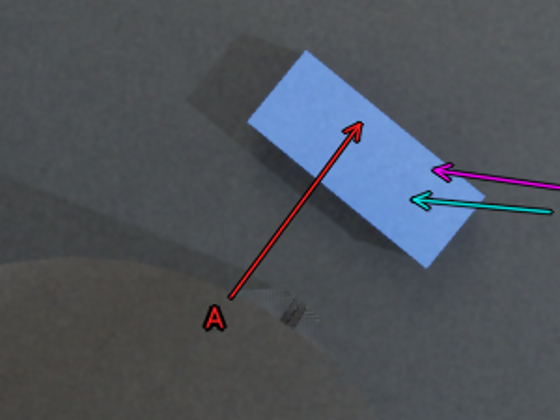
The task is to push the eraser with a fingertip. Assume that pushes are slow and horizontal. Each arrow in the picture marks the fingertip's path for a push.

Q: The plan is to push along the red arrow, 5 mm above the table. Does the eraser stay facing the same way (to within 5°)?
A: No.
